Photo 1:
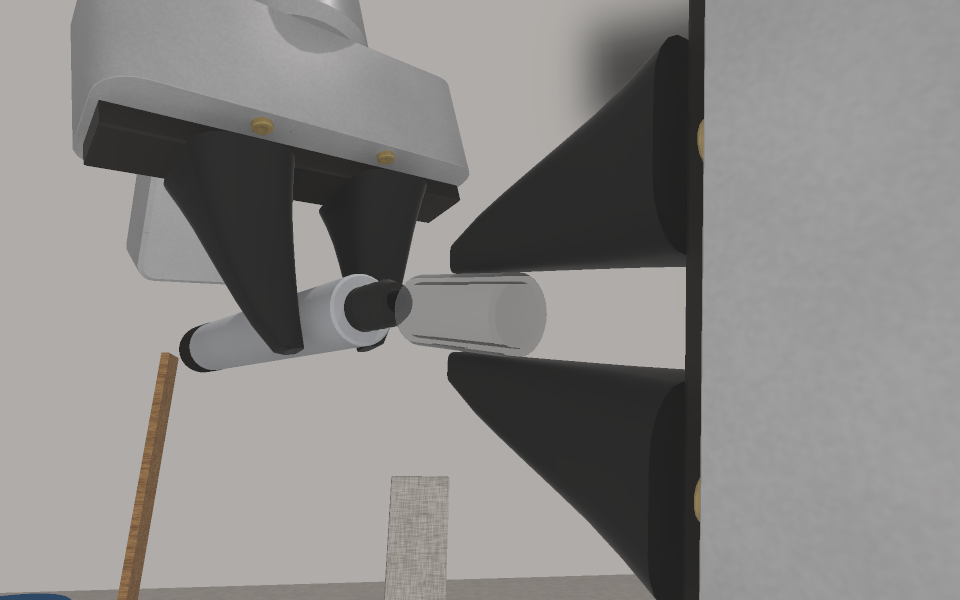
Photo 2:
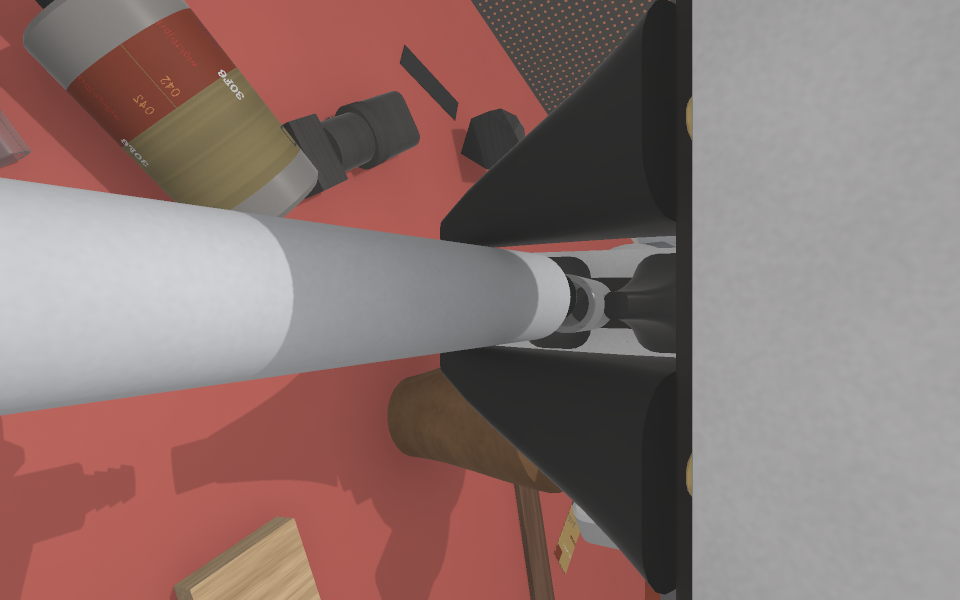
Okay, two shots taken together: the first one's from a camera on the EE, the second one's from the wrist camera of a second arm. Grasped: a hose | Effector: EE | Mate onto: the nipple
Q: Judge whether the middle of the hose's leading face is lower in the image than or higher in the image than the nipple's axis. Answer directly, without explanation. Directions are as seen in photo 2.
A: Lower
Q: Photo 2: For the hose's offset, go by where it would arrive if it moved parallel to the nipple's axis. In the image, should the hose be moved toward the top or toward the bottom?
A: Top
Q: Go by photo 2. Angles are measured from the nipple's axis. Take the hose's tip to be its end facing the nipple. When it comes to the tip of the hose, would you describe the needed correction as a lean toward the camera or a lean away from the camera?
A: Away
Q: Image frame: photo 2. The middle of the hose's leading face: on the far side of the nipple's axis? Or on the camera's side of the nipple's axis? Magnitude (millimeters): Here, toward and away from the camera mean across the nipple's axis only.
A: Far side, 3.4 mm
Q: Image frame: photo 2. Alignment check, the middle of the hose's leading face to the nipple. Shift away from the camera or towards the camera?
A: Towards
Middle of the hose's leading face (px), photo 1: (423, 310)
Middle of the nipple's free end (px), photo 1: (397, 301)
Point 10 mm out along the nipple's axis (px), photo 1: (427, 293)
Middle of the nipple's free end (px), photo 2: (559, 296)
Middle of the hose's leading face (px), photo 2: (565, 303)
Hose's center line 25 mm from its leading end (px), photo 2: (589, 304)
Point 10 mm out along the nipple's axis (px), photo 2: (578, 296)
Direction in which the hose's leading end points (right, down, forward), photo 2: [-0.40, -0.02, -0.91]
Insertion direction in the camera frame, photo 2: [-0.55, 0.00, -0.83]
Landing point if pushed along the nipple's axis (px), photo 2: (545, 304)
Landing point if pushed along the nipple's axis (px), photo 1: (391, 316)
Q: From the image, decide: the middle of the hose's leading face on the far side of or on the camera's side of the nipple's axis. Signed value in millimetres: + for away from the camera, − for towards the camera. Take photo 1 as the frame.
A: -2.3
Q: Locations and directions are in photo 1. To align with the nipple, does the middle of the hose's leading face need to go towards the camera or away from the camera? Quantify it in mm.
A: Away, 2.3 mm
